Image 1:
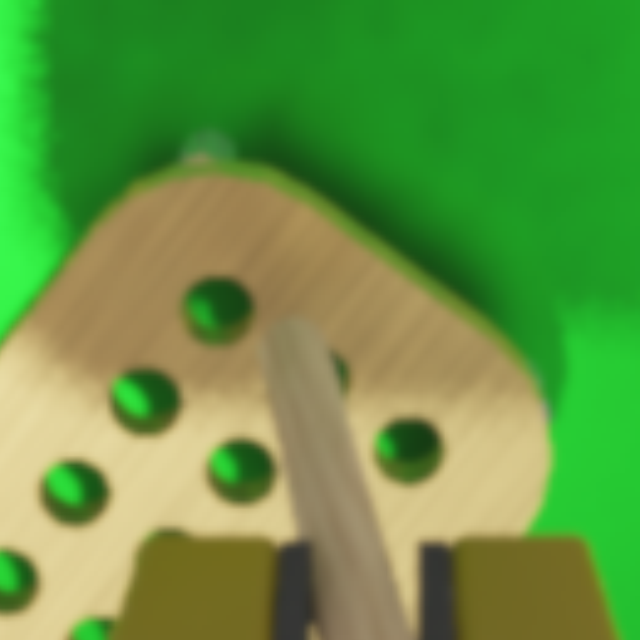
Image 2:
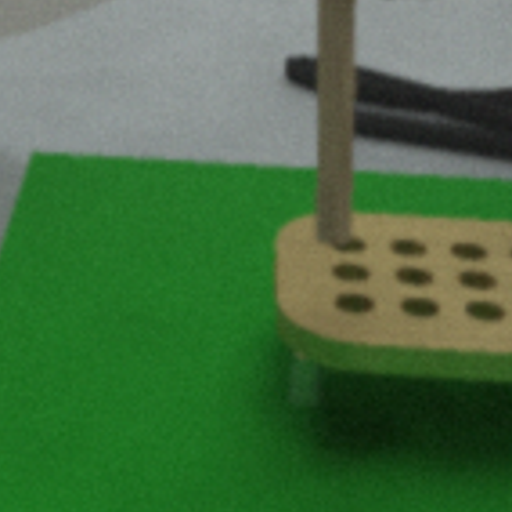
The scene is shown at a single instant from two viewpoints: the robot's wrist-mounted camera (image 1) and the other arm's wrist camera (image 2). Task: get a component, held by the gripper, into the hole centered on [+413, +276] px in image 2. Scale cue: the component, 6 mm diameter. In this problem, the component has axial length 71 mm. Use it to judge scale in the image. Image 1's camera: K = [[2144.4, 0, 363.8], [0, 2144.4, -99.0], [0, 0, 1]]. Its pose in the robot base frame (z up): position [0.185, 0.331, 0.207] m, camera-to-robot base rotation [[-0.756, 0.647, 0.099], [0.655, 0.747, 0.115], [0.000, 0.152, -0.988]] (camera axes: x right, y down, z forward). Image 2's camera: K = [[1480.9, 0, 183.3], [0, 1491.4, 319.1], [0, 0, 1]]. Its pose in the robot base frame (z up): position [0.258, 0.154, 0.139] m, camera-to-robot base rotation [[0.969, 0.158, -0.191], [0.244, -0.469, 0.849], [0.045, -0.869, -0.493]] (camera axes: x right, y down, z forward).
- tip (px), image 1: (292,349)
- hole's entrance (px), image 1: (241,472)
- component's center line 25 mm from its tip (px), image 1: (322,466)
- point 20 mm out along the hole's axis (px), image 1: (227,572)
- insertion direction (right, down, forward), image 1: [0.00, -0.15, 0.99]
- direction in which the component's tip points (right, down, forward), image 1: [-0.12, -0.15, 0.98]
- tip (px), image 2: (333,238)
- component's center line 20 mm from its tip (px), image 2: (335,123)
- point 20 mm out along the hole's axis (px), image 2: (428,170)
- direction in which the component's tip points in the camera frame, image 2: [0.03, 0.91, 0.41]
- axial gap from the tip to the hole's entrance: 8.8 mm
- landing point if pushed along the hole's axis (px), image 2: (328,285)
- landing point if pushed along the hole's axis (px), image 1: (296,315)

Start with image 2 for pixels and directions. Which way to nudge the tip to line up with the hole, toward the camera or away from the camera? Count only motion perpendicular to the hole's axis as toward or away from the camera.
away

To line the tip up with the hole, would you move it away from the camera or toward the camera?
away

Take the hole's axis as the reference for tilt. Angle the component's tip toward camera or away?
away

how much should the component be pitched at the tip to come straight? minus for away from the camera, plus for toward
-5°

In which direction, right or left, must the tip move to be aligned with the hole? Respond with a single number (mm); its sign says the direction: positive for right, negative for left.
14.3

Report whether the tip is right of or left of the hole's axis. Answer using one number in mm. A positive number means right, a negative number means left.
-14.3

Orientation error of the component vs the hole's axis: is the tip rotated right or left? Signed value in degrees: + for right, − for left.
5

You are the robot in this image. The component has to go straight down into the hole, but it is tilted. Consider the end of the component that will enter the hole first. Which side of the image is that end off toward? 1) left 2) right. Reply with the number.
2

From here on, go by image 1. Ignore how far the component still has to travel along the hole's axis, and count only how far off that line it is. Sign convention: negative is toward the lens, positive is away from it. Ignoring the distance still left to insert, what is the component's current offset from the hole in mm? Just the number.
-15.5
